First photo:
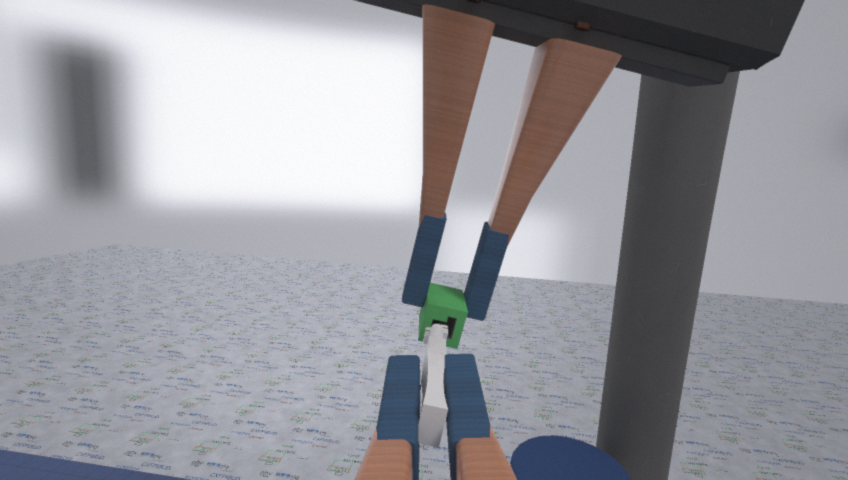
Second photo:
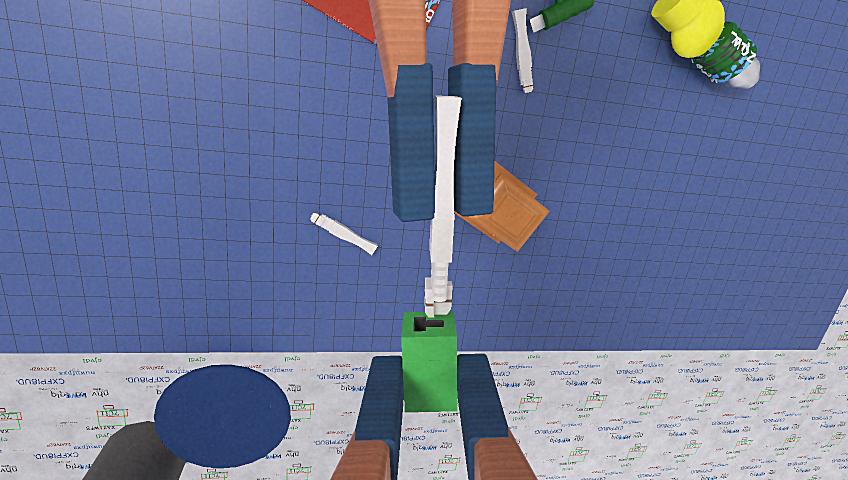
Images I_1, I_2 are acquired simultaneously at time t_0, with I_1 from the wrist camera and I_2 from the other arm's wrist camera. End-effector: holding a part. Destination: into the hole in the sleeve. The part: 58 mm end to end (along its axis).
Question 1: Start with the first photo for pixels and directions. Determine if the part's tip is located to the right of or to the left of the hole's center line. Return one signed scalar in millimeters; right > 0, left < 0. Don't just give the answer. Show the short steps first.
Leading end at (435, 331), hole at (442, 326)
Gap along the axis ≈ 2.8 mm
Pushed straight in, it lands at (435, 328)
Its miss has a component of 7.7 px left
Scale that way ≈ 2.75 px/mm
Offset = 7.7 / 2.75 = 2.8 mm
Final answer: -2.8

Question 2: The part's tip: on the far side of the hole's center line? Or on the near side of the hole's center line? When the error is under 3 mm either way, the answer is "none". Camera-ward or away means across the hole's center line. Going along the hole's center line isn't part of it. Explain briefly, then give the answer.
The first photo: leading end at (435, 331), hole at (442, 326)
The second photo: leading end at (437, 312), hole at (428, 323)
Let g be the gap along the axis, d the offset away from the first photo's camera, and s the offset to the right in the first photo
s ≈ -2.8 mm
In the first photo it looks 1.5 mm out along the axis: 0.42 g + 0.91 d + 0.02 s = 1.5
In the second photo it looks 3.1 mm out along the axis: 0.88 g + 0.45 d - 0.14 s = 3.1
Solving: g = 2.9 mm, d = 0.4 mm
Final answer: none

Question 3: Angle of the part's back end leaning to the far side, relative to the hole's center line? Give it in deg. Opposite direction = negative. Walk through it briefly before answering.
If it were straight, the part would be seen about 25° from end-on
It's seen about 21° from end-on
Its back end leans 25 - 21 = 4° to the near side, so its leading end points to the far side
Final answer: -4
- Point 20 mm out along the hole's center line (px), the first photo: (445, 353)
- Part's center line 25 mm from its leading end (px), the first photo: (433, 361)
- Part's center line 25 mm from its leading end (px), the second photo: (441, 230)
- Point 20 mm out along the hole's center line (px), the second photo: (427, 257)
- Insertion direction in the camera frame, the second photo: [0.03, 0.96, 0.29]
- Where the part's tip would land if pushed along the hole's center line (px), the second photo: (437, 321)

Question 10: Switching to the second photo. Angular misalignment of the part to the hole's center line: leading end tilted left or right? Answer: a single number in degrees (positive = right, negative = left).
-3

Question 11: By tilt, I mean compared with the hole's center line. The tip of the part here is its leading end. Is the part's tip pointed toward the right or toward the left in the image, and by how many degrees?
Toward the left, 3°
